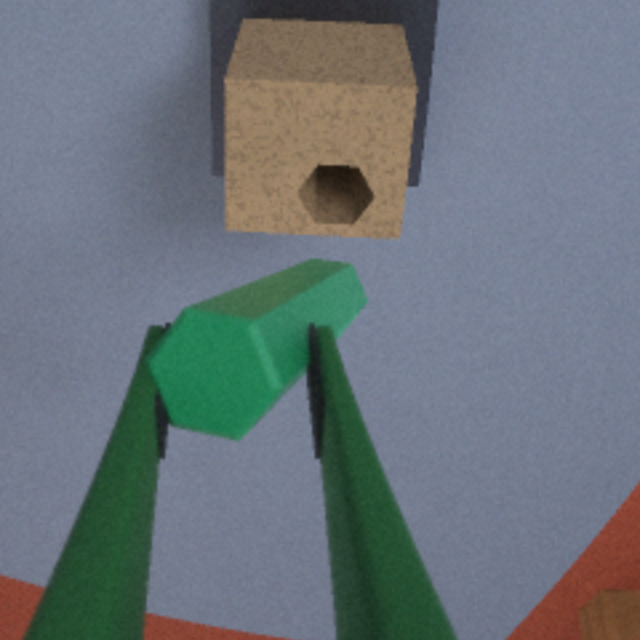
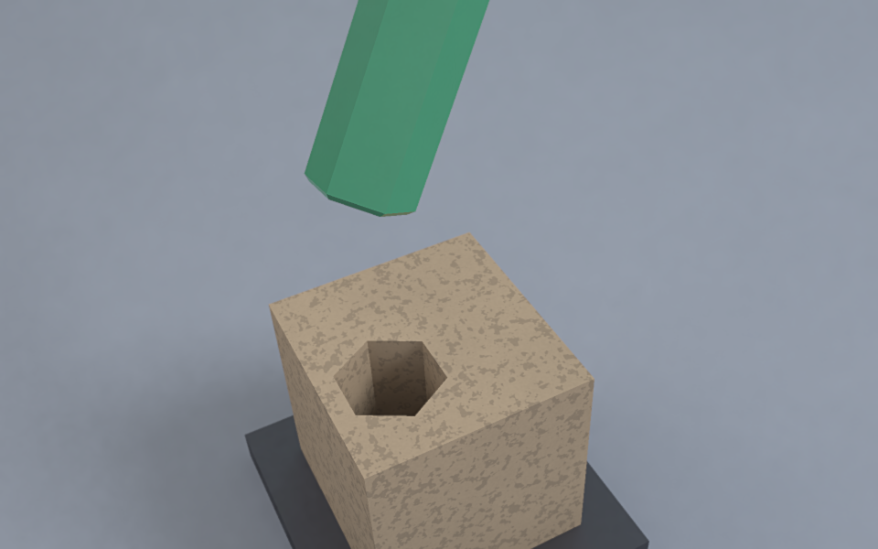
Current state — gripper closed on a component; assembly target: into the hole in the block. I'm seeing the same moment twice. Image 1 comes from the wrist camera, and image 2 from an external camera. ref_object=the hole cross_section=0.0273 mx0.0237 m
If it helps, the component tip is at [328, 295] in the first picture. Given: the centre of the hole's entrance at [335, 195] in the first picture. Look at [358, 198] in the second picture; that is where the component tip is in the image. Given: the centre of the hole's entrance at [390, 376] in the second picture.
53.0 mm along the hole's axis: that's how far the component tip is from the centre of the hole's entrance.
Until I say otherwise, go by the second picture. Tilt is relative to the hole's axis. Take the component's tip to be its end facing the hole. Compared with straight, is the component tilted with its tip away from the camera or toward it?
It's tilted with its tip toward the camera.
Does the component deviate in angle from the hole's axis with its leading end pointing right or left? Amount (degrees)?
Left, 25°
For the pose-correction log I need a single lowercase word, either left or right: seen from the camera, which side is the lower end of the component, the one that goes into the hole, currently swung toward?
left
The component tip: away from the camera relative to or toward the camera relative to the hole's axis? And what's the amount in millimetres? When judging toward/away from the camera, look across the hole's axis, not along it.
Away, 1.0 mm
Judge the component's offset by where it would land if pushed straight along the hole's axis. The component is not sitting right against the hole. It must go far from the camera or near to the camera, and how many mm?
Near to the camera, by 1.0 mm.
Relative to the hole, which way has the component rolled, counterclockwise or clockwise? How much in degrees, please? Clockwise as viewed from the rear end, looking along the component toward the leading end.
Clockwise, 1°
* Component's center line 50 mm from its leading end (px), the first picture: [292, 320]
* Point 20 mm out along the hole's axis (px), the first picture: [335, 227]
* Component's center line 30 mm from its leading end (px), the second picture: [406, 54]
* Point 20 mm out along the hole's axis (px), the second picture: [383, 316]
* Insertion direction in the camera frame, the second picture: [0.04, 0.74, 0.67]
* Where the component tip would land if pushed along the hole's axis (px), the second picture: [380, 375]
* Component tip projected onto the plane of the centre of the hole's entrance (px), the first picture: [330, 199]
